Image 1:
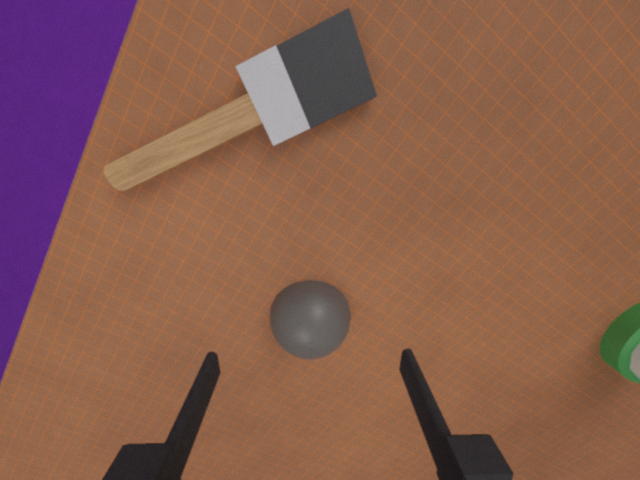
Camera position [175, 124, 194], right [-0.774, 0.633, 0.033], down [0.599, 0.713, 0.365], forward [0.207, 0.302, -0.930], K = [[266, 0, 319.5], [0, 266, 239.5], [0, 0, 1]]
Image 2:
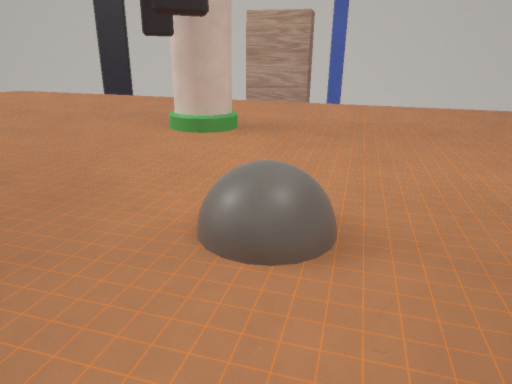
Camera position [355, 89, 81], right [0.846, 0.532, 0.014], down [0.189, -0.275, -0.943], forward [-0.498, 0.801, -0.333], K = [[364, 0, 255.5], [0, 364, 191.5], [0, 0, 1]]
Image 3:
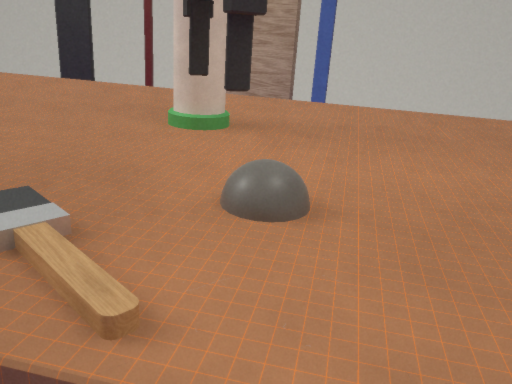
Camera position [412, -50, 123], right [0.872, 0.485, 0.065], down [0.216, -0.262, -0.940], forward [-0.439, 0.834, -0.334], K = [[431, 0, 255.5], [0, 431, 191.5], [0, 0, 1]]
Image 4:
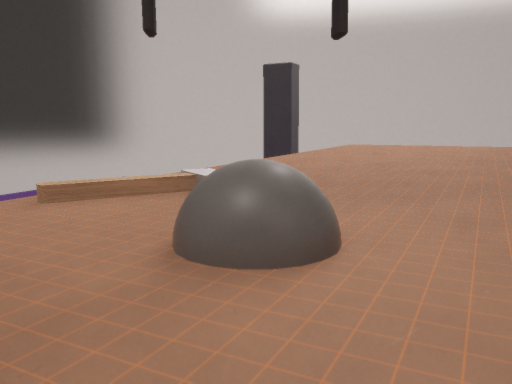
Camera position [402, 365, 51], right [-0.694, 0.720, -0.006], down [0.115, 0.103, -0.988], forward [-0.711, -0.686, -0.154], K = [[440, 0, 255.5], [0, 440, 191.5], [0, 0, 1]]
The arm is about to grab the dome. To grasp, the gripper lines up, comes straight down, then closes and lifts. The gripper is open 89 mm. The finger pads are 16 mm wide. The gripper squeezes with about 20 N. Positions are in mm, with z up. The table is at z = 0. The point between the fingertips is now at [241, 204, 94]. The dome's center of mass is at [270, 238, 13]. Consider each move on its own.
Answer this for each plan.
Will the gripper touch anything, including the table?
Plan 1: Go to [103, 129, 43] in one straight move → No
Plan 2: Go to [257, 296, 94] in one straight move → No
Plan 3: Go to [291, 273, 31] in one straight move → No
